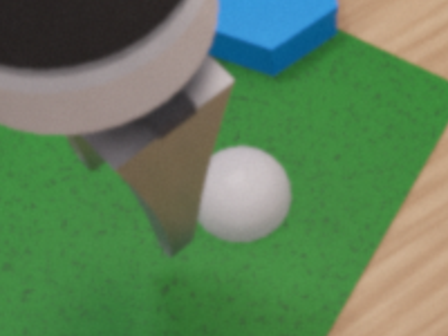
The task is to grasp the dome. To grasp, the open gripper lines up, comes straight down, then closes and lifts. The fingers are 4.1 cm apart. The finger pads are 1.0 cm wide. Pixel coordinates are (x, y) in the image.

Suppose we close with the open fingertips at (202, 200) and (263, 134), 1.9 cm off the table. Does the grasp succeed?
No.
